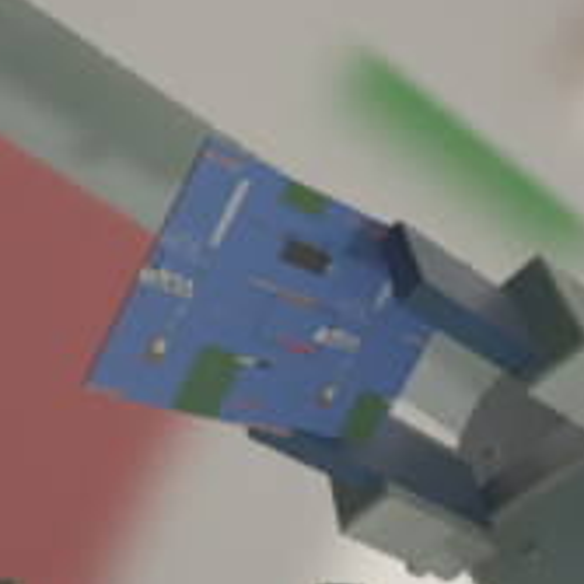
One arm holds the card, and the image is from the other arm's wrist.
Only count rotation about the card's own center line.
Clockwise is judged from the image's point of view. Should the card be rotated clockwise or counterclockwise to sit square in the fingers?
Clockwise

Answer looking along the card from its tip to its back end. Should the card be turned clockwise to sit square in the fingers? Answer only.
Yes

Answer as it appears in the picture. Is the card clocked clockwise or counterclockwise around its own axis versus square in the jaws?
Counterclockwise
